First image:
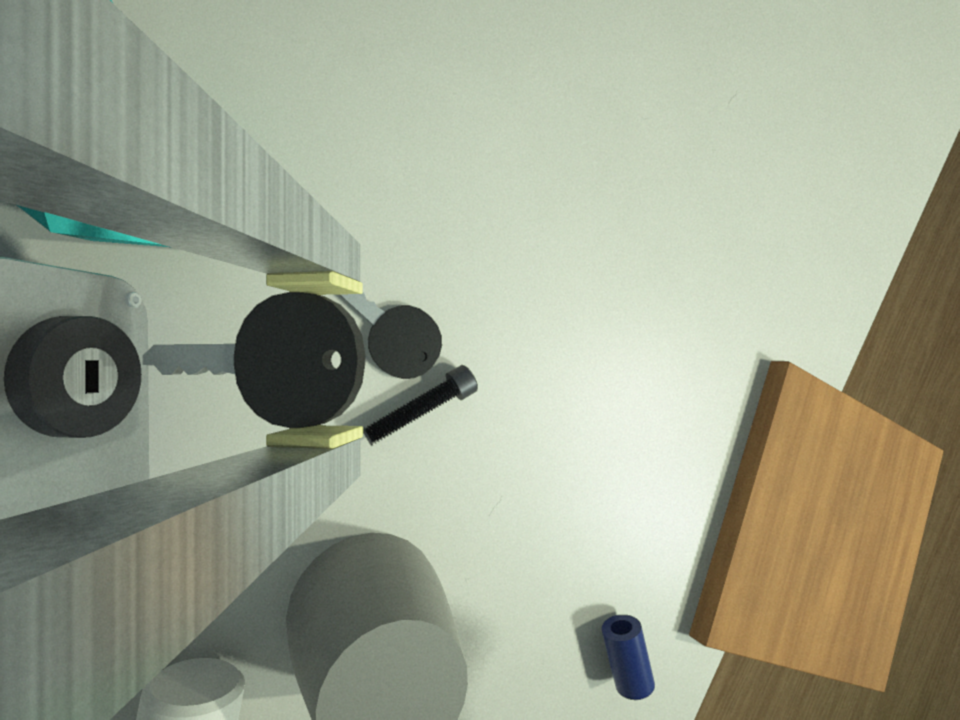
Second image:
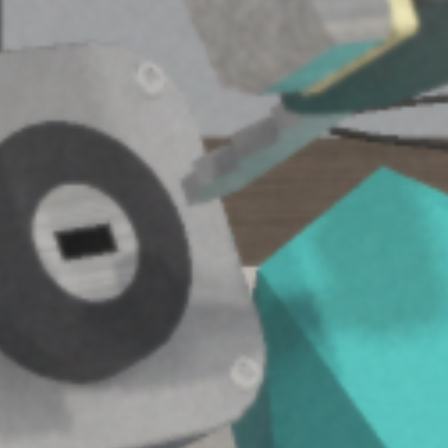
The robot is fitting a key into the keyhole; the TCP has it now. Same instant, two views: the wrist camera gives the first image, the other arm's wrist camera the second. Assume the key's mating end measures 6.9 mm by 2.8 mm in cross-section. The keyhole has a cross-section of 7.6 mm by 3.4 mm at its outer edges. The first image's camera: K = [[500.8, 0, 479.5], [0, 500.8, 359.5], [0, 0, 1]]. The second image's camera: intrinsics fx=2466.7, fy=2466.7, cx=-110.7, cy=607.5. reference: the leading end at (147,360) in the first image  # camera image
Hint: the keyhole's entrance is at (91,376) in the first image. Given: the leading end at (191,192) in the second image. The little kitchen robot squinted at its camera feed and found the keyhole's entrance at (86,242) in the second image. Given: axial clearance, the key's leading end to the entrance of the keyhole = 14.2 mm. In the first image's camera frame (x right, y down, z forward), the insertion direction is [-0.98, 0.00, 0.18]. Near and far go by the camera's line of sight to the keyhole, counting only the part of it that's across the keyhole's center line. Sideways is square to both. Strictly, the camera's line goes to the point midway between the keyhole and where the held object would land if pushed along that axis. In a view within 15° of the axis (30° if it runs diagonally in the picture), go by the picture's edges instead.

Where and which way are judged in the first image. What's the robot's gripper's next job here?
Move the key 3.7 mm toward the bottom of the picture. Then push it straight in.
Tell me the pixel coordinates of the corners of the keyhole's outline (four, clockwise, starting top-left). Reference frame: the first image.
(84,360), (98,359), (98,392), (84,393)
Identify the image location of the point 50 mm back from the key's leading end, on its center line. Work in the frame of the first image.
(356,359)
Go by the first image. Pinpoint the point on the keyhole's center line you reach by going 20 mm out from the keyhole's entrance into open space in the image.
(168,377)
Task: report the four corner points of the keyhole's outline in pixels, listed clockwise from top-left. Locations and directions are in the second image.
(52,231), (109,222), (119,252), (62,262)
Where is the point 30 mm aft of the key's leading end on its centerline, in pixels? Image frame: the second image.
(378,63)
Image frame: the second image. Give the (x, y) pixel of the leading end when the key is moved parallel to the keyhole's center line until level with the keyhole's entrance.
(114,241)
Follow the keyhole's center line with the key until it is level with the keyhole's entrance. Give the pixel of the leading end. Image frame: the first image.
(93,360)
